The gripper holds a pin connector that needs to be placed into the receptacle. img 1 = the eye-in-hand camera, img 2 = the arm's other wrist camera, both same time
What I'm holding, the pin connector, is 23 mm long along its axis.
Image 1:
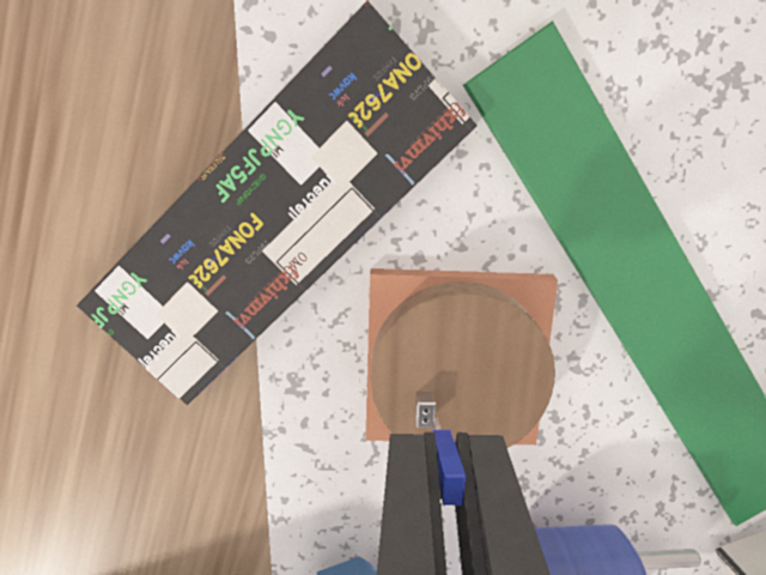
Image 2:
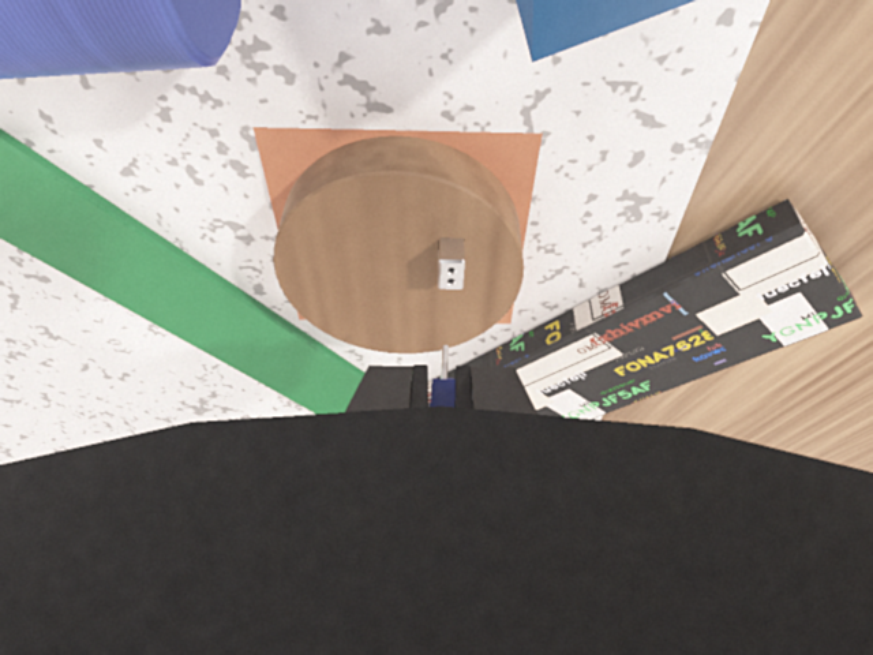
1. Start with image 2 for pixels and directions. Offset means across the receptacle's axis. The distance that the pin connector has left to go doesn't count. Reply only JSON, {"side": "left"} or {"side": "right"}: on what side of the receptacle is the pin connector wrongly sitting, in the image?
{"side": "left"}

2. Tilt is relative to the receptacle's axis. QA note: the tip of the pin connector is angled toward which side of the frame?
Right

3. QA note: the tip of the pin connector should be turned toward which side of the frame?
Left

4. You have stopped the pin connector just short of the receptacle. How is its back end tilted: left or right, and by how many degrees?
Left, 2°

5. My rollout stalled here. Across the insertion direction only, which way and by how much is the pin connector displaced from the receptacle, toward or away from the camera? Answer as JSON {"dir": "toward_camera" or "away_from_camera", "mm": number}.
{"dir": "away_from_camera", "mm": 4.9}

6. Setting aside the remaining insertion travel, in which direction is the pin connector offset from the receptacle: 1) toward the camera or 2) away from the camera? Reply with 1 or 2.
2

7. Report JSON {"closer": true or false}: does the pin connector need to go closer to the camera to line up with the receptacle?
{"closer": true}
